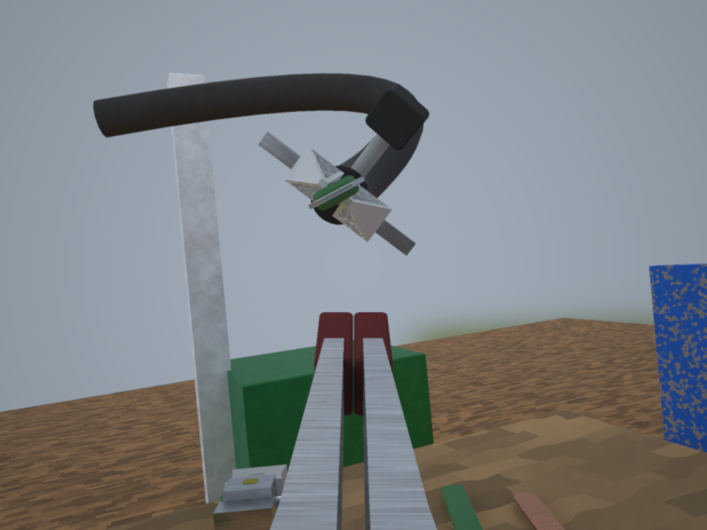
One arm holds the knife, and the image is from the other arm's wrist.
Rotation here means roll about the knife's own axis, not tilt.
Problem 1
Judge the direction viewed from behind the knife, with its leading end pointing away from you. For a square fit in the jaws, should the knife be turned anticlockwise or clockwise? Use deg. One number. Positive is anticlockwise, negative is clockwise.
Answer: -26
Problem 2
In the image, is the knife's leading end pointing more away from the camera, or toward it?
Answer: toward
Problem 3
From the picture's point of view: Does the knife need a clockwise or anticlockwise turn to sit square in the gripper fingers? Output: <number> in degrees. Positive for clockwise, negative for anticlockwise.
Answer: -26
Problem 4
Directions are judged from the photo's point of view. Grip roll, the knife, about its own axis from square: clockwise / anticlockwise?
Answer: clockwise
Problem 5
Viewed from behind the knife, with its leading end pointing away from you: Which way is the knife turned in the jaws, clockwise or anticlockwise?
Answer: anticlockwise
